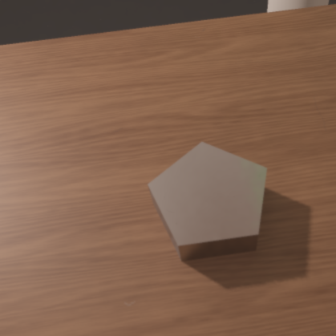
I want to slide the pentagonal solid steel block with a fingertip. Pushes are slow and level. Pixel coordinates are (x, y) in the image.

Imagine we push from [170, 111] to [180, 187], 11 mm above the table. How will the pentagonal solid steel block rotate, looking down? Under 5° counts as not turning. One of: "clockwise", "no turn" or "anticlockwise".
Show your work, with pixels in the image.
In the image, it goes mostly down.
The center of mass is at [210, 202].
The push's line passes left of the center of mass.
Pushing down, left of the center of mass, turns it counterclockwise.
Answer: anticlockwise
